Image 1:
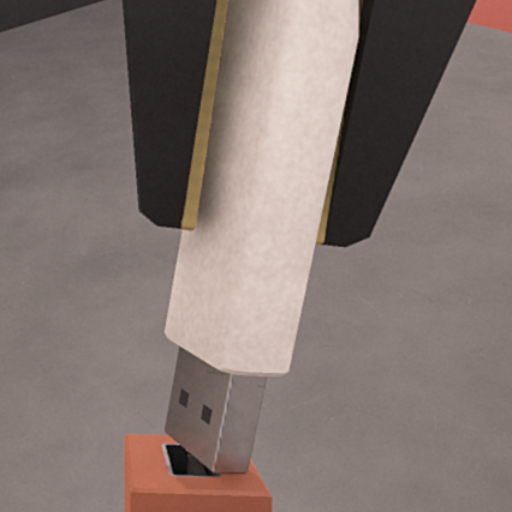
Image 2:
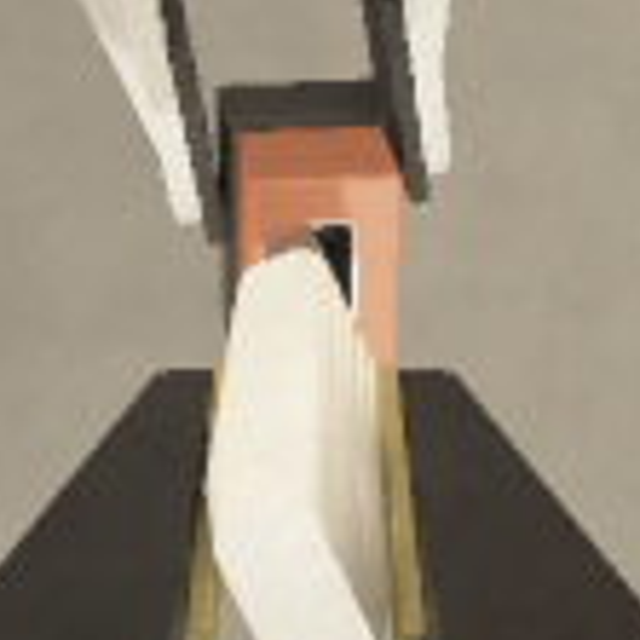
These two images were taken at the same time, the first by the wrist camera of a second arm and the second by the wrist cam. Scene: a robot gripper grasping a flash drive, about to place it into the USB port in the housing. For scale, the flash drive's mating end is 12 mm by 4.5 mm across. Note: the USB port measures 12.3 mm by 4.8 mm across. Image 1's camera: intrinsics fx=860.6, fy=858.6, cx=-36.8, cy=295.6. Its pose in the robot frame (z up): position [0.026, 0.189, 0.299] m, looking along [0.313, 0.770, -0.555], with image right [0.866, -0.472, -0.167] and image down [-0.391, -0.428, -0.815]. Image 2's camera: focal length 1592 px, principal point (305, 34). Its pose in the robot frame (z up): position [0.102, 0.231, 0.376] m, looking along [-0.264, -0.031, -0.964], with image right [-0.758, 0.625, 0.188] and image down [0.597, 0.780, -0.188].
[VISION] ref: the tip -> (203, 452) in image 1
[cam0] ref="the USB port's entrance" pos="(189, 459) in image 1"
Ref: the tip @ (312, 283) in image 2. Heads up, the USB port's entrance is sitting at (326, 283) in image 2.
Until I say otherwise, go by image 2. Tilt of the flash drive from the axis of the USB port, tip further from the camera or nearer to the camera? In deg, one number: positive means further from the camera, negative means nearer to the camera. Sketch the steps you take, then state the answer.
Tip at (312, 283)
50 mm back along its center line: (297, 571)
If it were straight, that would be at (411, 623)
The difference has a component of 75.5 px nearer to the camera
At about 12.39 px/mm, that's 75.5 / 12.39 = 6.1 mm
Its rear end leans asin(6.1 / 50) = 7° that way, so its tip points further from the camera
Answer: 7

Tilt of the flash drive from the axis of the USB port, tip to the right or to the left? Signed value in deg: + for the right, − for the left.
7

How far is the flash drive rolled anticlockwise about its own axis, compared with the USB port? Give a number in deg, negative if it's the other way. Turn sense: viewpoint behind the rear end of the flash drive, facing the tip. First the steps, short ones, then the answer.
Across its tip, its midline runs from (291, 292) to (333, 275)
Matched to the USB port, that would run from (289, 283) to (335, 283)
So it's rolled about 23° anticlockwise
Answer: 23

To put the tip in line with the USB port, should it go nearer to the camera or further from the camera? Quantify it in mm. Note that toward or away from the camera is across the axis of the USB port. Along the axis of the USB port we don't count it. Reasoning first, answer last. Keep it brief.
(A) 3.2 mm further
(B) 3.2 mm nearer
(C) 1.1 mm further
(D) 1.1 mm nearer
Image 2: tip at (312, 283), USB port at (326, 283)
Image 1: tip at (203, 452), USB port at (189, 459)
Let g be the gap along the axis, d the offset away from image 2's camera, and s the offset to the right in image 2
s ≈ -1.3 mm
In image 2 it looks -0.4 mm out along the axis: 0.47 g + 0.88 d + 0.01 s = -0.4
In image 1 it looks 1.0 mm out along the axis: 0.96 g + 0.27 d - 0.1 s = 1.0
Solving: g = 1.2 mm, d = -1.1 mm
Answer: C

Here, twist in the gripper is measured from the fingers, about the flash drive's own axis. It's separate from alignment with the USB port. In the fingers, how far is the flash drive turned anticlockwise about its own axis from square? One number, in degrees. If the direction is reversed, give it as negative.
23

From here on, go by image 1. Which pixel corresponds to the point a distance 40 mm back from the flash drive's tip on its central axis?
(269, 106)

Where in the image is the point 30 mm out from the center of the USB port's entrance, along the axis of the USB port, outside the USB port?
(191, 205)

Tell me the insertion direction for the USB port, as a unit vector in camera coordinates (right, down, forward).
[0.02, 0.99, 0.11]

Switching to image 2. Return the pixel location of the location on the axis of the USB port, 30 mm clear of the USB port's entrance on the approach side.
(379, 454)

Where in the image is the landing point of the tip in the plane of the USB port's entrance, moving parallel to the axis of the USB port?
(311, 278)

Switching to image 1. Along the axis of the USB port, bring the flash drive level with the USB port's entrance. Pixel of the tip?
(203, 461)

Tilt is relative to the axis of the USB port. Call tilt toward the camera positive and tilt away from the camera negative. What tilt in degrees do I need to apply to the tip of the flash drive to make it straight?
+4°

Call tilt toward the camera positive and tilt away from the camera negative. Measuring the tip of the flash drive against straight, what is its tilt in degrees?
-4°

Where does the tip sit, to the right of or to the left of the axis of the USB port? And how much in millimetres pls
Right, 1.6 mm

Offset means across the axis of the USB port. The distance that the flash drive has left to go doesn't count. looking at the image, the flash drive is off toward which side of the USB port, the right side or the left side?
the right side
